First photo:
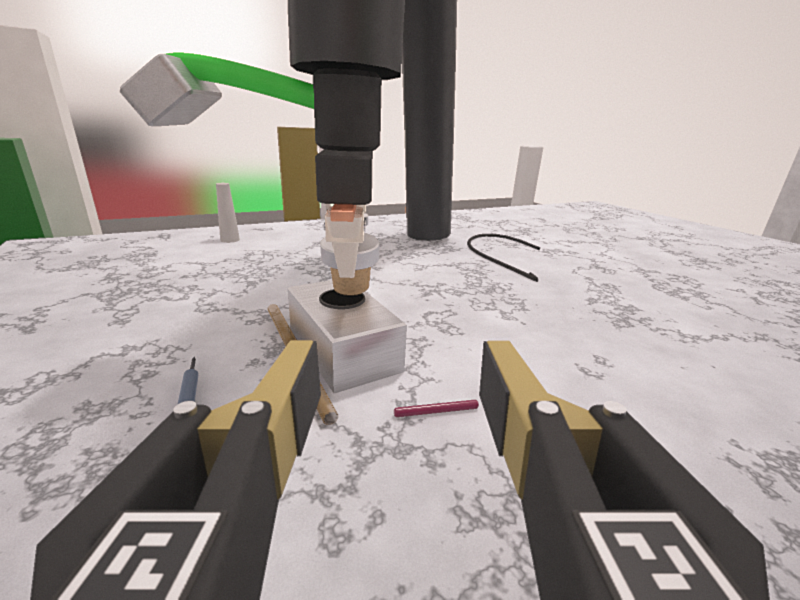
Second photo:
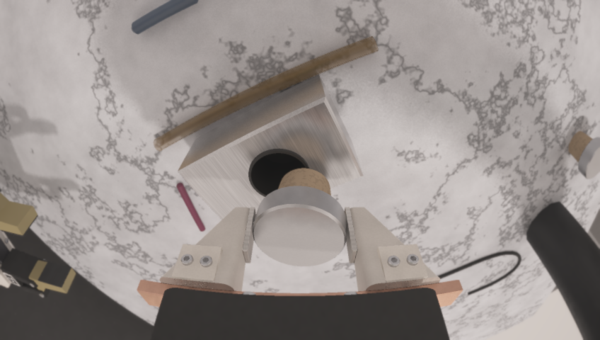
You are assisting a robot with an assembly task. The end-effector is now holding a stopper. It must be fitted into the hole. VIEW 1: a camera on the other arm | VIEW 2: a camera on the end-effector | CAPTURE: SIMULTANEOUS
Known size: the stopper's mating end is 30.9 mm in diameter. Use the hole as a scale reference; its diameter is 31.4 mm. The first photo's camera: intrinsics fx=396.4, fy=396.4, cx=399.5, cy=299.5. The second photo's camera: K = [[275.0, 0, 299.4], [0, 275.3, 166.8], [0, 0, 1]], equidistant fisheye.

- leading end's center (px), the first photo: [351, 286]
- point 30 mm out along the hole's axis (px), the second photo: [276, 216]
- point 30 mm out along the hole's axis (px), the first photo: [341, 258]
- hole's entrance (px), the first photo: [342, 297]
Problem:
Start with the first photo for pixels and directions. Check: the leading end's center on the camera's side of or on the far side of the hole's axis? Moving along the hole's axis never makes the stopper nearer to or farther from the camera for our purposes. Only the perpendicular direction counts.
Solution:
far side
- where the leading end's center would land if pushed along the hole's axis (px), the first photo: [351, 289]
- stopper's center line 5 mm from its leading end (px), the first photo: [351, 280]
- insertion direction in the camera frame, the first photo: [-0.04, 0.91, 0.41]
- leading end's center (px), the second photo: [305, 189]
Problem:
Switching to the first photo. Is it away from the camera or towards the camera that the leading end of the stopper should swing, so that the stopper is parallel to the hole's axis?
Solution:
towards
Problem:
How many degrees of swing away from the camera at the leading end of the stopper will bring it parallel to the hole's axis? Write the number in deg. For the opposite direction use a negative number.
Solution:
-6
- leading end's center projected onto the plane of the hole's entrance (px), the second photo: [304, 185]
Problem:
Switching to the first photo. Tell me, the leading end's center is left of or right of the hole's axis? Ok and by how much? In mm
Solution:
6.9 mm right
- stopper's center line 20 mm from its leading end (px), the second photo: [301, 214]
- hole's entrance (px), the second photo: [279, 177]
